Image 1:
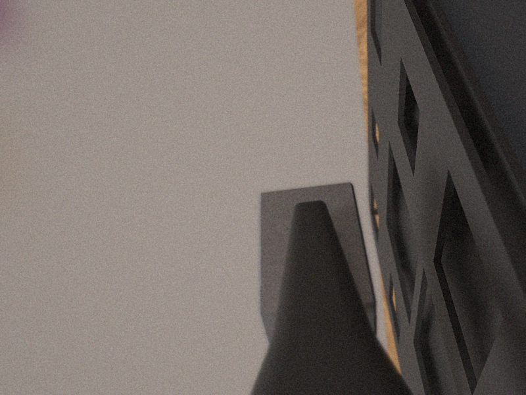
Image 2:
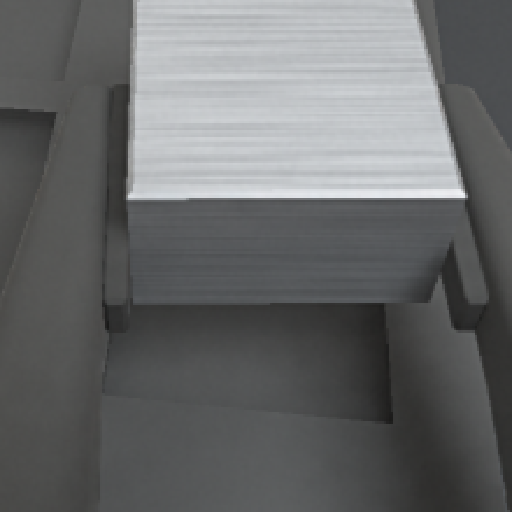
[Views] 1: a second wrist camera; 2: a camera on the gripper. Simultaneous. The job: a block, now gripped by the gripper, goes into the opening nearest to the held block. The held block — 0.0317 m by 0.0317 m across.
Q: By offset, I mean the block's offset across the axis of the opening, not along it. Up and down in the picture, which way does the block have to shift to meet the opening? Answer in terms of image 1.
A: Down
